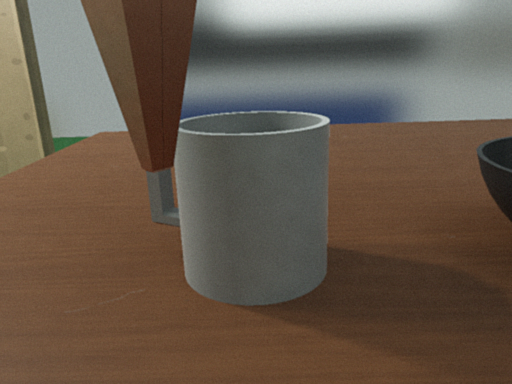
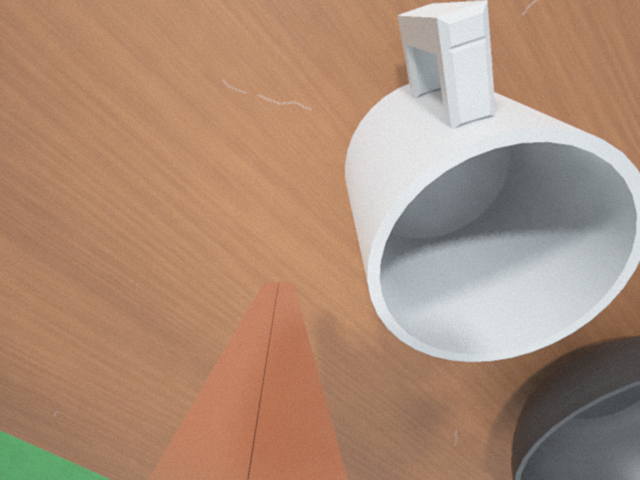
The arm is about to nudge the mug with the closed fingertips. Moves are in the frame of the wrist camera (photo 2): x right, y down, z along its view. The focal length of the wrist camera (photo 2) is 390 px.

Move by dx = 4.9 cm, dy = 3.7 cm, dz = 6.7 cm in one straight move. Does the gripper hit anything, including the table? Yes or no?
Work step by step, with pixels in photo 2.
Path of the gripper's tip: (279, 290) to (390, 346)
Height above the table: 7.4 cm to 3.6 cm
Nothing is in the way.
Answer: No

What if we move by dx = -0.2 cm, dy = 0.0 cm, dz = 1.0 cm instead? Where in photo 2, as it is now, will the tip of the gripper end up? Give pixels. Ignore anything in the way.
(276, 286)

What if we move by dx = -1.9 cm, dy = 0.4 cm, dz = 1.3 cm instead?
(231, 297)
